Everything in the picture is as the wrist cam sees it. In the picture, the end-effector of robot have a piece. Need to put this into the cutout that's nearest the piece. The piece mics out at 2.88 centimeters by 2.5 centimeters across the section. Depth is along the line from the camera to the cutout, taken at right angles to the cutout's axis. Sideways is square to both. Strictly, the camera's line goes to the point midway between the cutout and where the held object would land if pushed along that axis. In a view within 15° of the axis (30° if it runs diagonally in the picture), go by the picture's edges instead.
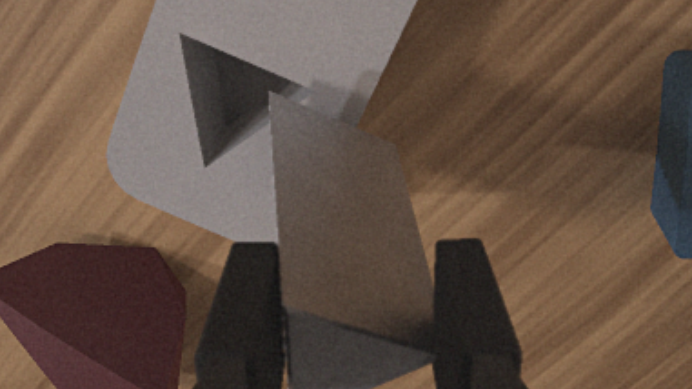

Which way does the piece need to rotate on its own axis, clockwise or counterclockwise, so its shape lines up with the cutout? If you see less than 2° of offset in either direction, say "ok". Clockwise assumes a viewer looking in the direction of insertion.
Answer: counterclockwise
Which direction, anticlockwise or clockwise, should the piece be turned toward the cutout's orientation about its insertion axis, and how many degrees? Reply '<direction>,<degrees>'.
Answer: anticlockwise,6.9
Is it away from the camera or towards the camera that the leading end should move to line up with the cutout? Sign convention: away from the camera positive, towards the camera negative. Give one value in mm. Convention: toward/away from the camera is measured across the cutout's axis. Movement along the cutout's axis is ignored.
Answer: -1.5
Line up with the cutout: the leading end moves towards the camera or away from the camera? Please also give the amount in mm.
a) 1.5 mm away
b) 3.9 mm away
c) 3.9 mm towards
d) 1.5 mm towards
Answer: d
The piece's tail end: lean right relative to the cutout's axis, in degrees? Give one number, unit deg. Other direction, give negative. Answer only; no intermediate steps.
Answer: 14.5
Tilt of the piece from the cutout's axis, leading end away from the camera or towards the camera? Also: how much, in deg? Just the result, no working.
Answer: towards, 8.9°
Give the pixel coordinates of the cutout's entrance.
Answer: [232, 98]
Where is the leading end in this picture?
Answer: [312, 147]
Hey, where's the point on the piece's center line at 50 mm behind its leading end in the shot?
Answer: [339, 343]
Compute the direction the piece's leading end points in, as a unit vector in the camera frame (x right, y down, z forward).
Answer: [-0.11, -0.58, 0.81]
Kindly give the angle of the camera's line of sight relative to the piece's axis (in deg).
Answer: 37.3°
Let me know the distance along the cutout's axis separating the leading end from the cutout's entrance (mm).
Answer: 4.0 mm
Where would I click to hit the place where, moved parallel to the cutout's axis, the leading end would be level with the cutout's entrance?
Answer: [314, 139]
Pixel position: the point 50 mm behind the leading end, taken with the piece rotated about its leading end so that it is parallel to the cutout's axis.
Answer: [277, 285]
